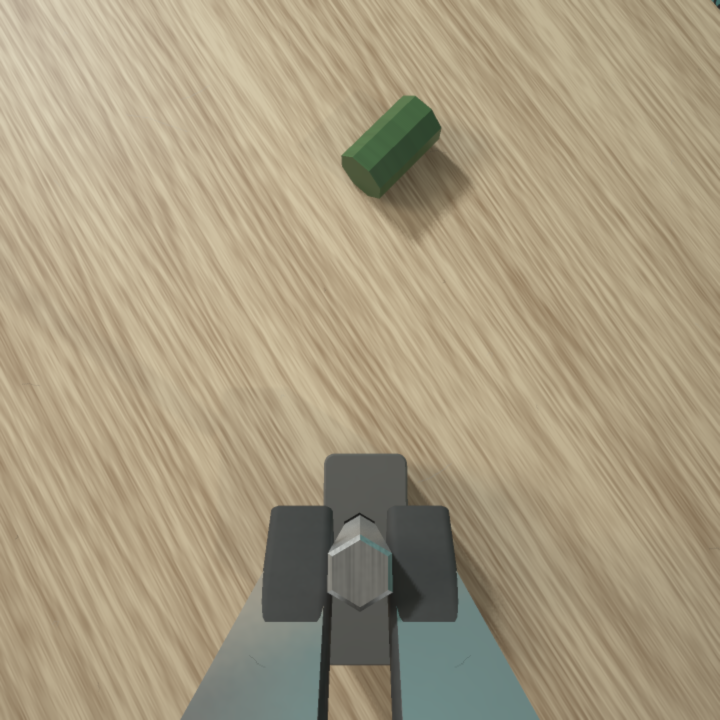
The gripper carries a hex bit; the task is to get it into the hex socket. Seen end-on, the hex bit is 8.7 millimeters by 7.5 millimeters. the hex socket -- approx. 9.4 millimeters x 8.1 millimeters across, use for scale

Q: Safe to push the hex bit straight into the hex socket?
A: Yes. It's lined up and straight, so guide it straight in.
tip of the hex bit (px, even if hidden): [359, 533]
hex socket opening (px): [359, 530]
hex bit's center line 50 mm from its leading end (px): [359, 549]
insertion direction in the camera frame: [0.00, 0.21, 0.98]
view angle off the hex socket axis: 3°
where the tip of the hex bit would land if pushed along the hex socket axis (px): [360, 531]
